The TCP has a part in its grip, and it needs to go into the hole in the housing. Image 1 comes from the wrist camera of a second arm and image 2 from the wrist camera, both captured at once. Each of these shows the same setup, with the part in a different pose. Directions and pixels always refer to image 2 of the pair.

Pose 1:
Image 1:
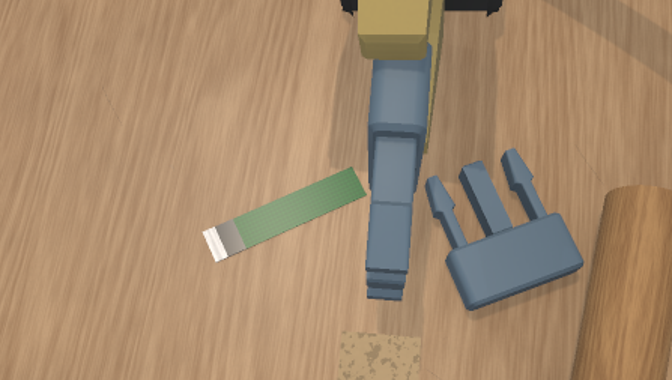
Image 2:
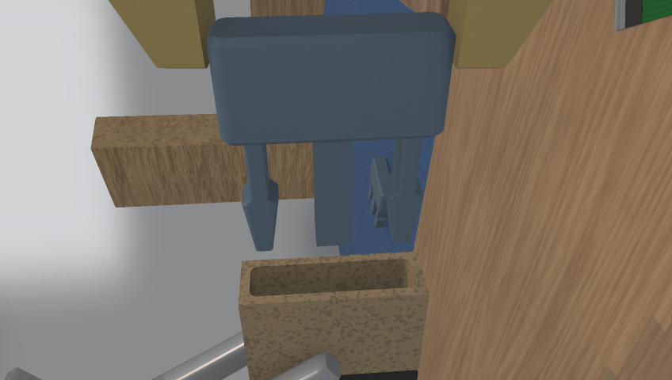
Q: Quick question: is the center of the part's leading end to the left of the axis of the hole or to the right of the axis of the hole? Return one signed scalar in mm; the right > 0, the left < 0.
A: 0.1

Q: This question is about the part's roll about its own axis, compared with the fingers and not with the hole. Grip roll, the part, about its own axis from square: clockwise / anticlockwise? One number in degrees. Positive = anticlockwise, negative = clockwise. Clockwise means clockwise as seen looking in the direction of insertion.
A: 4

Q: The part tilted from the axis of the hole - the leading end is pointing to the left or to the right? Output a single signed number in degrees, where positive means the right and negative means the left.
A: 0

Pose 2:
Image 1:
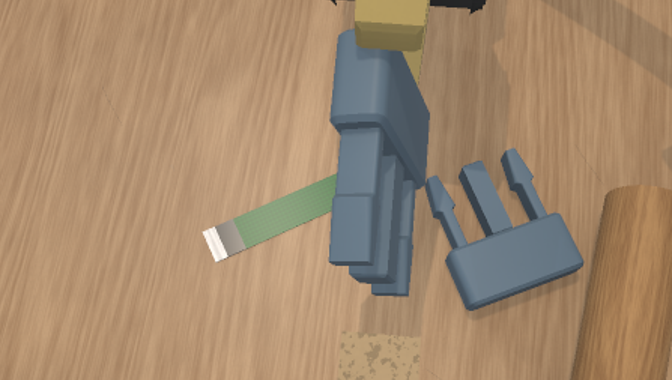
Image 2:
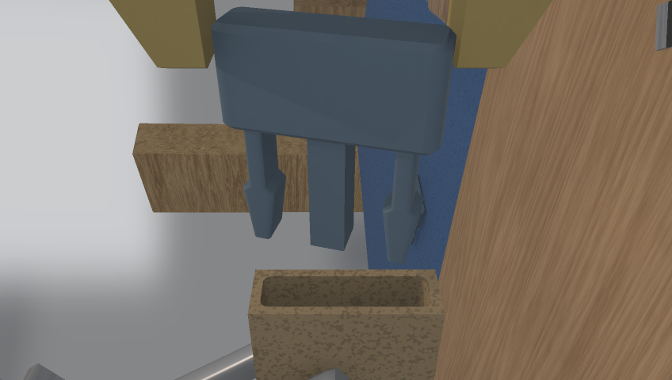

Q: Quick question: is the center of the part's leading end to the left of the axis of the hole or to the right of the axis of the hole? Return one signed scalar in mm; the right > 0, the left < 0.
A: -2.6

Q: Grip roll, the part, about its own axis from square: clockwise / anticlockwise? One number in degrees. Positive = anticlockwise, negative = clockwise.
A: -16

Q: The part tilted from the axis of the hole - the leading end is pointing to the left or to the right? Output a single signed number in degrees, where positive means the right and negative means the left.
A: 0

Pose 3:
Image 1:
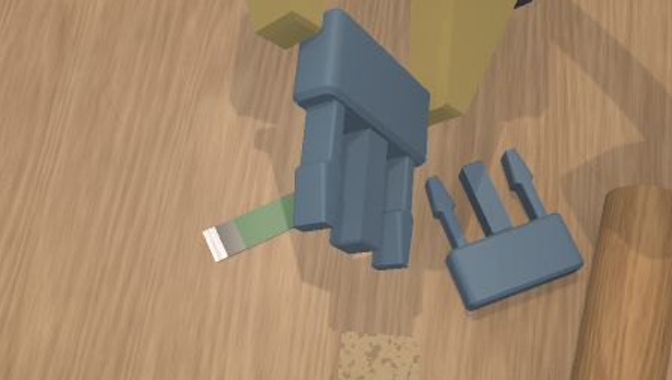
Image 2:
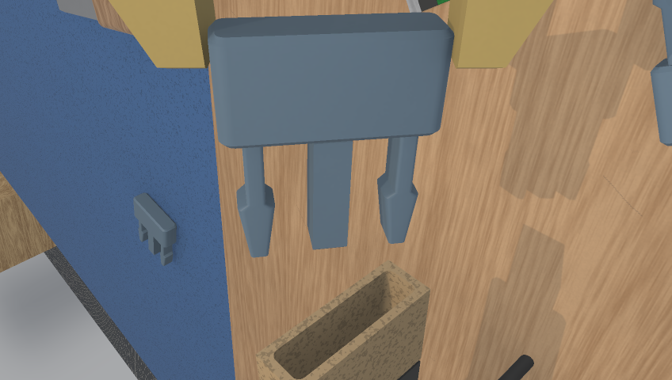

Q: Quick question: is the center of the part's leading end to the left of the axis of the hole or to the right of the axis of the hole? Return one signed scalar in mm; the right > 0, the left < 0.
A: -4.0

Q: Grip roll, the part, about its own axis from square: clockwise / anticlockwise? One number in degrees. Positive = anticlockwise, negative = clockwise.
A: 10

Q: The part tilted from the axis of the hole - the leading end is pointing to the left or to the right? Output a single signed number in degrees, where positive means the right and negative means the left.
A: -2

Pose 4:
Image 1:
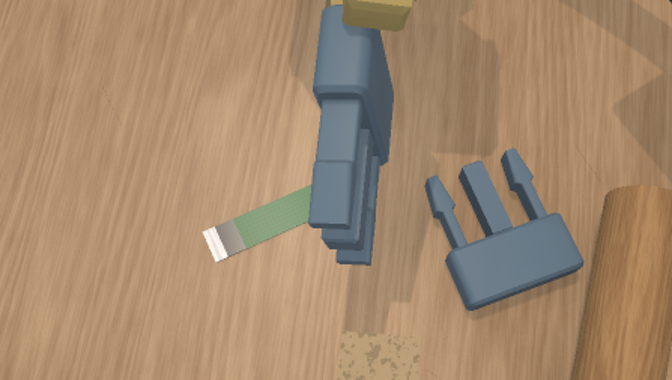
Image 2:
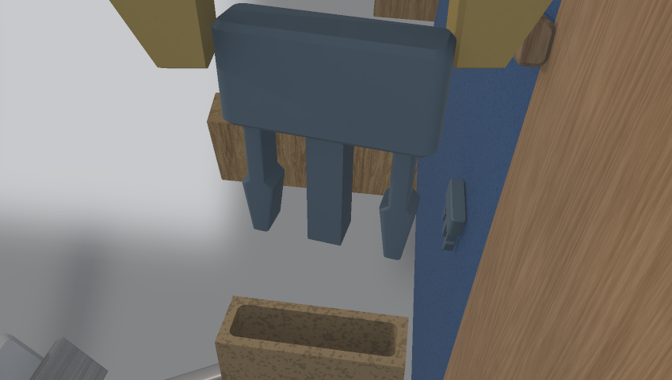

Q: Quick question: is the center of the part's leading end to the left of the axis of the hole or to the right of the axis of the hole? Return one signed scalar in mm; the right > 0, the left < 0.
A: 3.4

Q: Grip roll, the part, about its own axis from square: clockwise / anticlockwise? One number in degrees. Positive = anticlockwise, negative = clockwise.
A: -17

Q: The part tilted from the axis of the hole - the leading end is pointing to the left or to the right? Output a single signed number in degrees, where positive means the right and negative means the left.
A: -1
